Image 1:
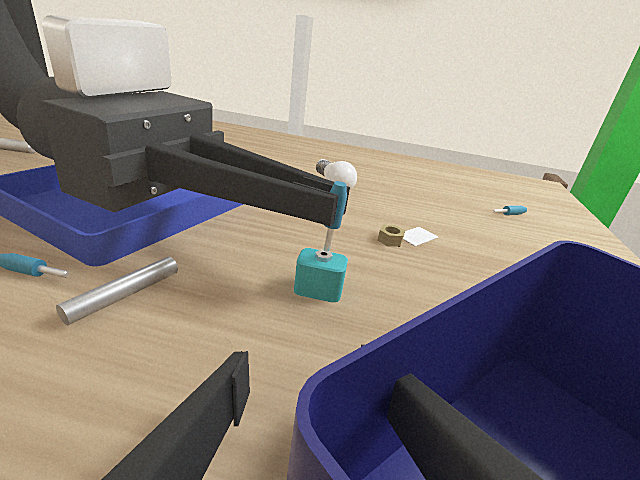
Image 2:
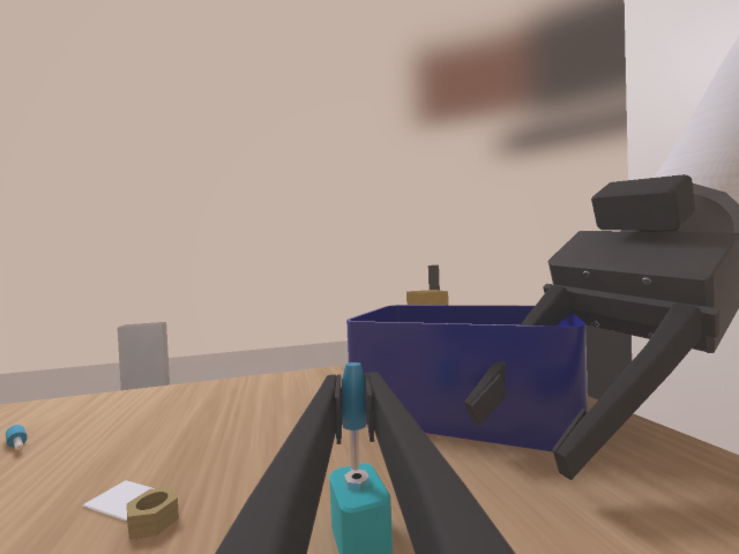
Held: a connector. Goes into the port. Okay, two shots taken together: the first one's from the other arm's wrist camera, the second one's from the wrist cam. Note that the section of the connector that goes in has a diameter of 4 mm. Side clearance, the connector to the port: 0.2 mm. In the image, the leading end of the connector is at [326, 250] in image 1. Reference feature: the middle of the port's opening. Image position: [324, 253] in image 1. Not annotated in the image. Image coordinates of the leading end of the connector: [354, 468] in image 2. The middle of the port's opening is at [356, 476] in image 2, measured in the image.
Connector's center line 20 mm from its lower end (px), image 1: [332, 221]
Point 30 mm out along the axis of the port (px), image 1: [330, 208]
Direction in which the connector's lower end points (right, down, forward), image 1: [-0.17, 0.83, 0.53]
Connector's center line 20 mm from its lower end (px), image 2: [354, 420]
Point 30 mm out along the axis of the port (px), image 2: [353, 405]
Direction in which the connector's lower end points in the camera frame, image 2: [0.02, 1.00, -0.04]
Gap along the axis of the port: 3 mm
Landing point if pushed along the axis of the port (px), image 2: [355, 474]
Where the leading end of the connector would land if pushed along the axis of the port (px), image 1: [326, 253]

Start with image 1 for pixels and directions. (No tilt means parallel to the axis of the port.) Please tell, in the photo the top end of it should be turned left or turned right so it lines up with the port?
left

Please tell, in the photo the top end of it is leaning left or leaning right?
right

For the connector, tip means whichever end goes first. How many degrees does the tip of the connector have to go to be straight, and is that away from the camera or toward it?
3°, toward the camera
